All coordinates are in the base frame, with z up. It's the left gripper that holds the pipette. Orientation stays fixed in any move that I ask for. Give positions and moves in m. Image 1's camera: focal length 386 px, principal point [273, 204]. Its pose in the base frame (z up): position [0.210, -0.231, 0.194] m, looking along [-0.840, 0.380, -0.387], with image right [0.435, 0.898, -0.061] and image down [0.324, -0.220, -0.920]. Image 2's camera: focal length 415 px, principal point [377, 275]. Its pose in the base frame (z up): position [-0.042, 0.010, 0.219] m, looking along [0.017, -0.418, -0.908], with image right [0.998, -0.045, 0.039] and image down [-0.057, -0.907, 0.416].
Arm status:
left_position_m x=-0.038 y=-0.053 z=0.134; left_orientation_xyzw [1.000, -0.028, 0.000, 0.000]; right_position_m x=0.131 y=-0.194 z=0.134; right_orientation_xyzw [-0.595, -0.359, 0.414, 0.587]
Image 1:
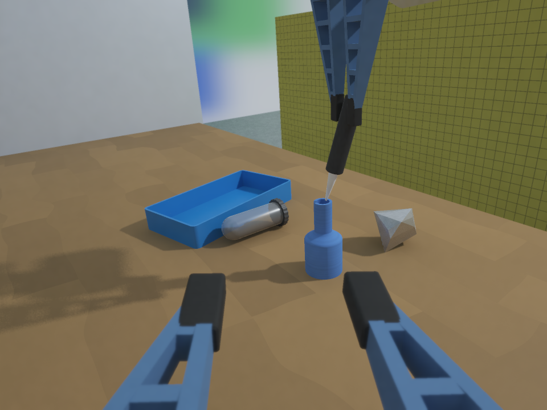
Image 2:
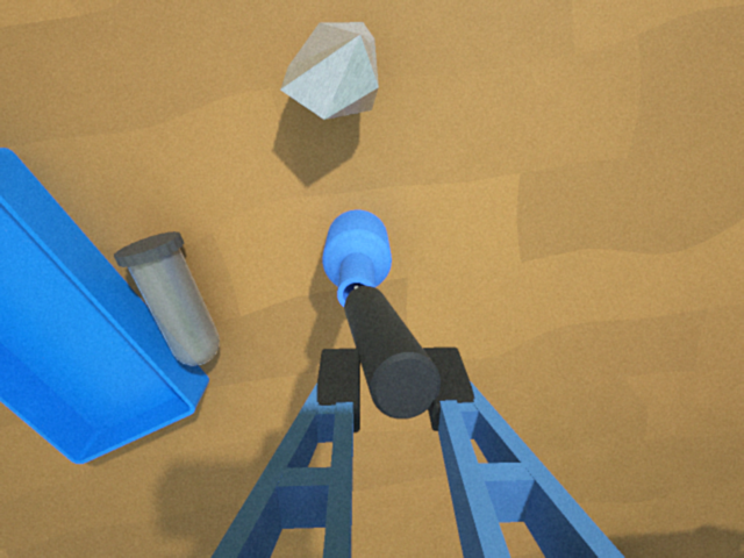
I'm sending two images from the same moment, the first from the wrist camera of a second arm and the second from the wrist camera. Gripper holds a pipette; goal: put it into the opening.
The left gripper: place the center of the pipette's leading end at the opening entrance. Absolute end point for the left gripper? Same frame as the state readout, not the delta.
x=-0.038 y=-0.056 z=0.134
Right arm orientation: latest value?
[-0.595, -0.359, 0.414, 0.587]
